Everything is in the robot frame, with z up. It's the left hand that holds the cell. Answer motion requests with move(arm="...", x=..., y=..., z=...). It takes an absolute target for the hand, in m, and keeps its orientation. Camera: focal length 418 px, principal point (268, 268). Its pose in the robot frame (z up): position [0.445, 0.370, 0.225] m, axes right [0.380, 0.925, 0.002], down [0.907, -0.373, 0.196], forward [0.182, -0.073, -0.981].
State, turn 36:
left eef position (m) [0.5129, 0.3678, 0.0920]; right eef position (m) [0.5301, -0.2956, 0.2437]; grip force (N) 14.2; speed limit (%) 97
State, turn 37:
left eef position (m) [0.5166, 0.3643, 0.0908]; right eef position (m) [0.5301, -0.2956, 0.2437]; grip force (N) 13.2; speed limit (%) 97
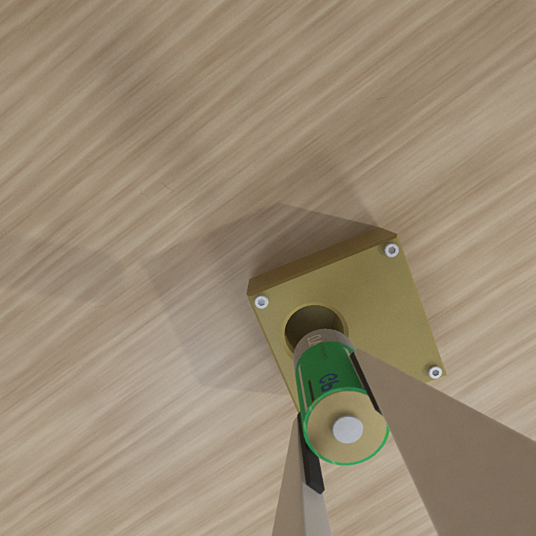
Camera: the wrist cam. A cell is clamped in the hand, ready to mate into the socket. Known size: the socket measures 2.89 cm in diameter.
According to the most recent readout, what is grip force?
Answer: 13.2 N
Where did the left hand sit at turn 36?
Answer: [0.5129, 0.3678, 0.0920]
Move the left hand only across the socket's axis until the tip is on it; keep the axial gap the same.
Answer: move(arm="left", x=0.5169, y=0.3633, z=0.0908)
